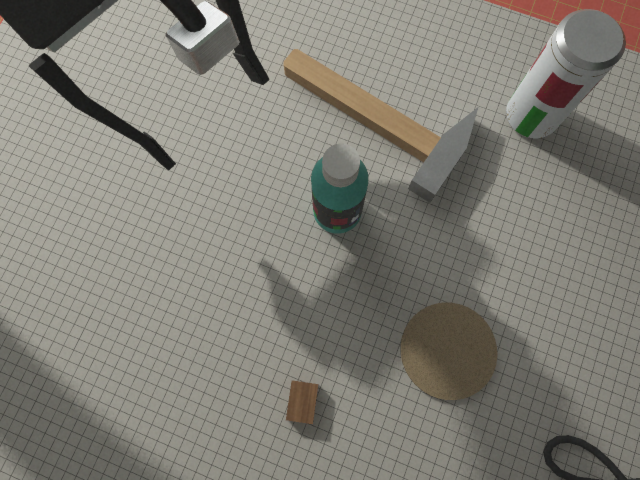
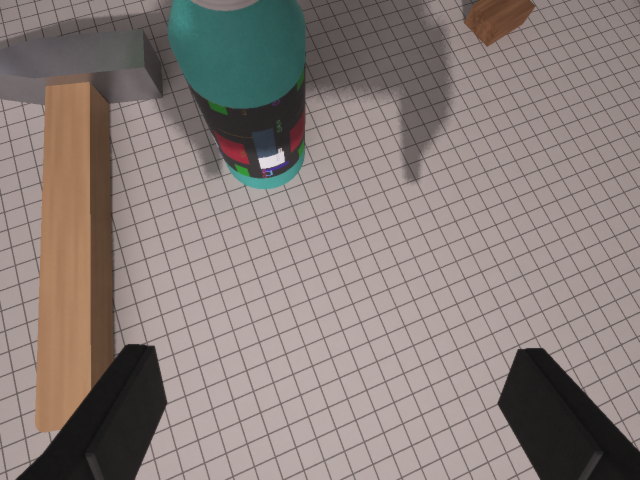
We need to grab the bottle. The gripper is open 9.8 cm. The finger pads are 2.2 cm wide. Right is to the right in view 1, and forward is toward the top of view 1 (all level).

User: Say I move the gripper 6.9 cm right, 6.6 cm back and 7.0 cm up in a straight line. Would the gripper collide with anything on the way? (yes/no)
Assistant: no
